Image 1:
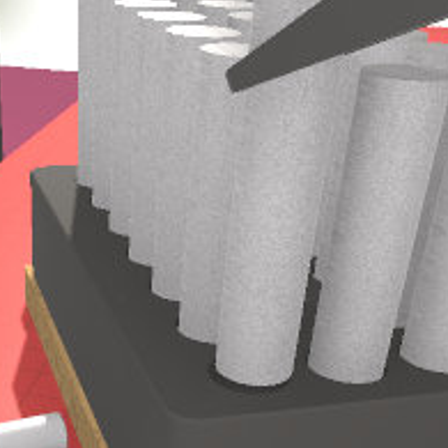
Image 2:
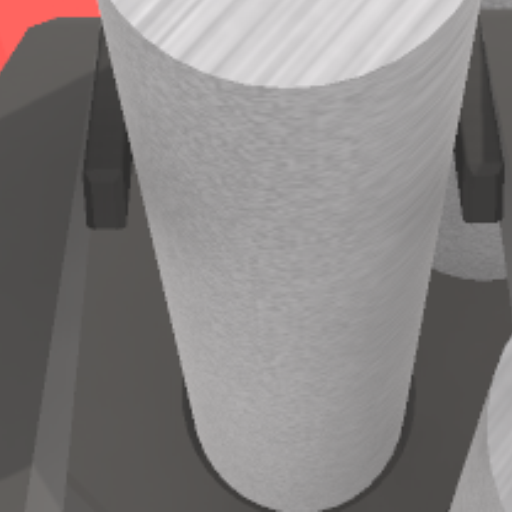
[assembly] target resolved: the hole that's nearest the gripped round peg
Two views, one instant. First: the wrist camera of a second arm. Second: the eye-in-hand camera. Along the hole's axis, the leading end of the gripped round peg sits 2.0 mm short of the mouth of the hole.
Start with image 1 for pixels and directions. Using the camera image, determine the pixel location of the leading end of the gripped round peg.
(253, 366)
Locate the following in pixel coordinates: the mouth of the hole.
(249, 372)
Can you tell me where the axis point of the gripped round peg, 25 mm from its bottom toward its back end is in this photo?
(266, 271)
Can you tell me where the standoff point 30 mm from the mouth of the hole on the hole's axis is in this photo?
(264, 258)
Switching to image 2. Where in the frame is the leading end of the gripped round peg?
(298, 396)
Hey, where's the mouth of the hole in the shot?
(298, 390)
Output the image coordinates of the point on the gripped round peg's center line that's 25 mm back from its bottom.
(296, 324)
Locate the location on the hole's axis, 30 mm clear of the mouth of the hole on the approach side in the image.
(295, 302)
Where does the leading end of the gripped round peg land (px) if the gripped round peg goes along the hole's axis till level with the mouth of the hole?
(298, 401)
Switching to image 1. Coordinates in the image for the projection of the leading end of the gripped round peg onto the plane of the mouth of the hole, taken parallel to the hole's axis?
(252, 373)
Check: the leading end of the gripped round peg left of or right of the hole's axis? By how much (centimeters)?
0.1 cm right
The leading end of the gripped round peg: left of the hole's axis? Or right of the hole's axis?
Right
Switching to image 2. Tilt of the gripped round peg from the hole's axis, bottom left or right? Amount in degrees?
0 degrees
